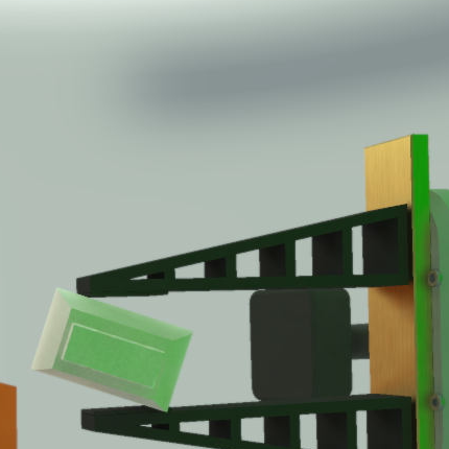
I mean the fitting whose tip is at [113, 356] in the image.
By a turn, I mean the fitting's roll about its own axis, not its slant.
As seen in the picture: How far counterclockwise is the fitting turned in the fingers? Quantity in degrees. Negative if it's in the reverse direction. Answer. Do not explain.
-20
